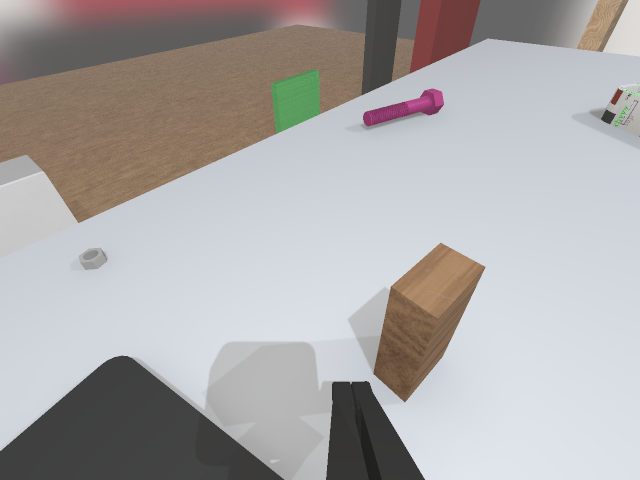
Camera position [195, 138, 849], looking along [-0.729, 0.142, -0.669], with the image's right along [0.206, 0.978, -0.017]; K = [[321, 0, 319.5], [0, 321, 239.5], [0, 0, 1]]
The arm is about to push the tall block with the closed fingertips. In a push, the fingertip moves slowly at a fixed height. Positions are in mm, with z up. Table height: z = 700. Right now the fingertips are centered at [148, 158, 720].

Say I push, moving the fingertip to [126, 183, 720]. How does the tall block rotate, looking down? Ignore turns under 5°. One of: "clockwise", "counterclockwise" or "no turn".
clockwise
